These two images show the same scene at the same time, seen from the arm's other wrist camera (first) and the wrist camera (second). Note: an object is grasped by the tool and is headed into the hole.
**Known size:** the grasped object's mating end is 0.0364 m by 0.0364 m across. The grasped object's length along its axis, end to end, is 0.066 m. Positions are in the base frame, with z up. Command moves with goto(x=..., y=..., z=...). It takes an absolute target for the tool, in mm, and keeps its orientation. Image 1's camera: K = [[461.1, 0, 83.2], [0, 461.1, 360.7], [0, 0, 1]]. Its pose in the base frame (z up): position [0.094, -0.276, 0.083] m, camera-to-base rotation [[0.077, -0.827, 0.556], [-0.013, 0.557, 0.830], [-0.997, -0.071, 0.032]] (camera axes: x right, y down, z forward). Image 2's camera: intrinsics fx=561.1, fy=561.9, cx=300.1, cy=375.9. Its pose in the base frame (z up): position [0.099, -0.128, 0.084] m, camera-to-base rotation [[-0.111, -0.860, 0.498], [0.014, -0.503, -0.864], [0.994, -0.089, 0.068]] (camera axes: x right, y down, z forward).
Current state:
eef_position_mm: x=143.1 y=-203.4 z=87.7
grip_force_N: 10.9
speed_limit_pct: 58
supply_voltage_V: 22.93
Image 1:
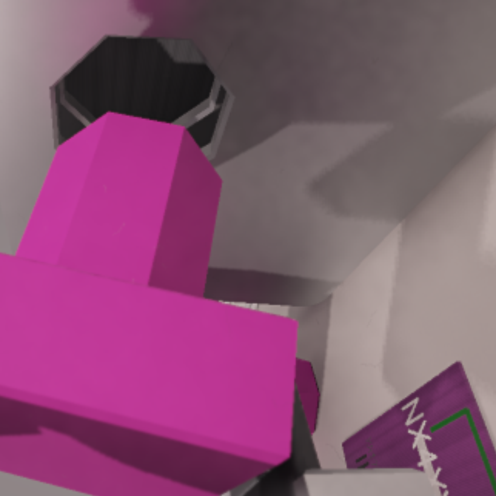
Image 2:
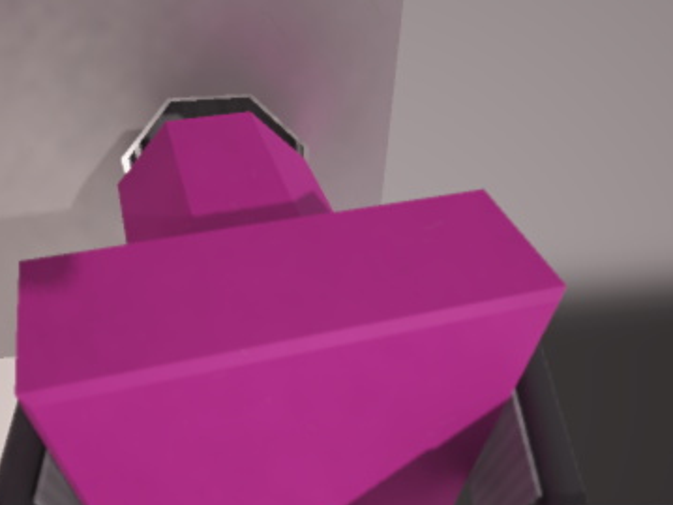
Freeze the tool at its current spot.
goto(x=143.1, y=-203.4, z=87.7)
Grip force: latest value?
10.9 N
